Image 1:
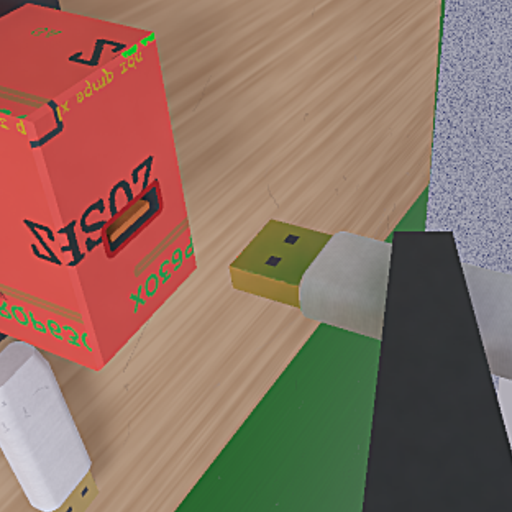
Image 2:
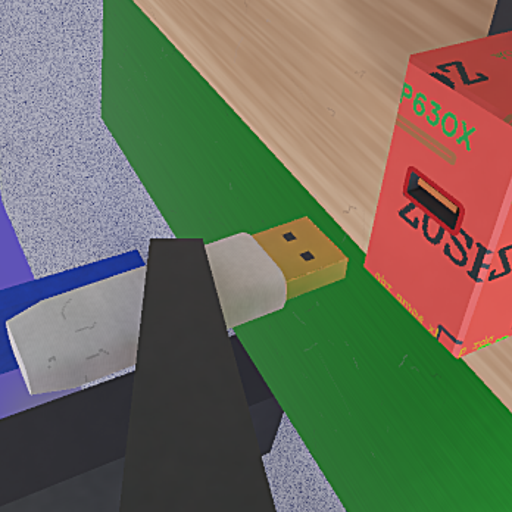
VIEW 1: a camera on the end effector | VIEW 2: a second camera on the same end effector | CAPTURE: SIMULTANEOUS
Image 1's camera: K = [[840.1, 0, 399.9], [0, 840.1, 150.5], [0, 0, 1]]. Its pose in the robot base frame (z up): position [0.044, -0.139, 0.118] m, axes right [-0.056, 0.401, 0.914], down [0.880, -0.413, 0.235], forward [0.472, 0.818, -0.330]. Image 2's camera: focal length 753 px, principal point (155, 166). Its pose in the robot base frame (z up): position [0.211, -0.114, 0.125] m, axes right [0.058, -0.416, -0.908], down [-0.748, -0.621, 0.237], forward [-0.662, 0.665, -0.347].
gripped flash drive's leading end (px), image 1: (251, 252)
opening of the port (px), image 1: (133, 218)
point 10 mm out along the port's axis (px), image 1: (184, 235)
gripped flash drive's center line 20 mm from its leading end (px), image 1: (370, 286)
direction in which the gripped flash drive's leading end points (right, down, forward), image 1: [-0.92, -0.20, 0.35]
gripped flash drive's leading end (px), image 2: (325, 246)
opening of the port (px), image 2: (432, 200)
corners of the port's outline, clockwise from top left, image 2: (411, 170), (461, 208), (454, 231), (406, 192)
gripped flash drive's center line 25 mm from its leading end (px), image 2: (193, 294)
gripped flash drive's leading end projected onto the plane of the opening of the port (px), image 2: (433, 210)
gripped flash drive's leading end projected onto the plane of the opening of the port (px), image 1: (128, 212)
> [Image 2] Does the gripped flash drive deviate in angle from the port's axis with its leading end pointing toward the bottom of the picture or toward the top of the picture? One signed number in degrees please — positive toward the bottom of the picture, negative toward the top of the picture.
-1
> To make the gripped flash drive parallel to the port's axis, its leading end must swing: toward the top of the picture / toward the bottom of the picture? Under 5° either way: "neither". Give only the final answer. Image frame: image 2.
neither
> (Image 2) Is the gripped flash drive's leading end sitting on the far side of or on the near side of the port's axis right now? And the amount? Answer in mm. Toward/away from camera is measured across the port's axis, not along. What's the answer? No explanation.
0.8 mm to the far side
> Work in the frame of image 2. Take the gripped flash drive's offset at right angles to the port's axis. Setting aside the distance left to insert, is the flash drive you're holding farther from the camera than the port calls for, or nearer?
Farther
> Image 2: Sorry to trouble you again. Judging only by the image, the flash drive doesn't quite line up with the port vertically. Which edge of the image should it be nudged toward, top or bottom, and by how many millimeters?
Top, 1.8 mm
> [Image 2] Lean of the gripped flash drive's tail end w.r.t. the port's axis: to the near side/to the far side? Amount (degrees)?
2° to the far side
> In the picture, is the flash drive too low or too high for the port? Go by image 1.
It's too high in the picture.
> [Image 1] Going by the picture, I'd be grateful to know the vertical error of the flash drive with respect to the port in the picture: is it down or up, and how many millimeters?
Up, 0.6 mm
